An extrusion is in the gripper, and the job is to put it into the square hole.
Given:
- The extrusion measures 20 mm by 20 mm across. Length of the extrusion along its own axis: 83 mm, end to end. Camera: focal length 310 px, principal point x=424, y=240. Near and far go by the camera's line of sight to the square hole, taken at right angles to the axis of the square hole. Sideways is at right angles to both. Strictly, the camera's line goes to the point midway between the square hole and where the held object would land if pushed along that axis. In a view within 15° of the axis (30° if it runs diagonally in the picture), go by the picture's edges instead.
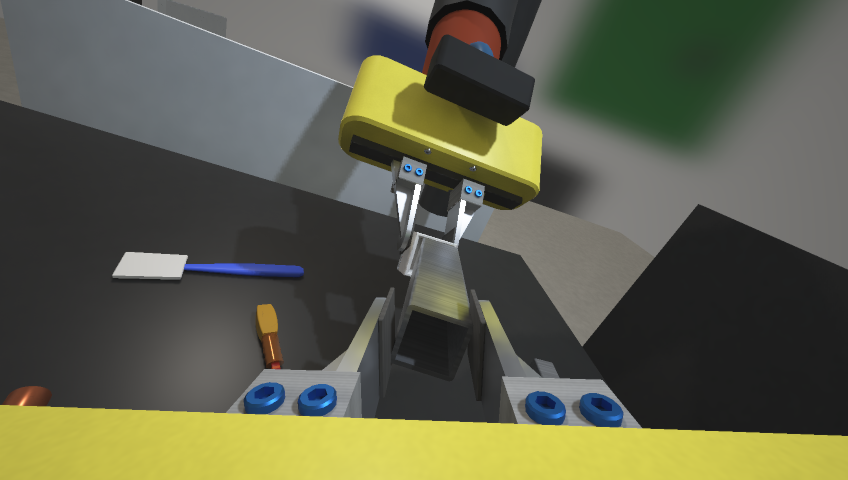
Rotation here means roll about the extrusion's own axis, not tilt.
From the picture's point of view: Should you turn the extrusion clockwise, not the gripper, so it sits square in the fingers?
no
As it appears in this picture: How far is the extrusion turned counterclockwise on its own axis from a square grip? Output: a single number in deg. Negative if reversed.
-18
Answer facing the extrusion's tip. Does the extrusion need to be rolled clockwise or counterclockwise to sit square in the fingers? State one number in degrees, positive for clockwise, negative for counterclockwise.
18
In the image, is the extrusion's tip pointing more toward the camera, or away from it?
away
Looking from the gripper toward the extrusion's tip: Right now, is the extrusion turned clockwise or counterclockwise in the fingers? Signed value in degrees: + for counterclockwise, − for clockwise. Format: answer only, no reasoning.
-18
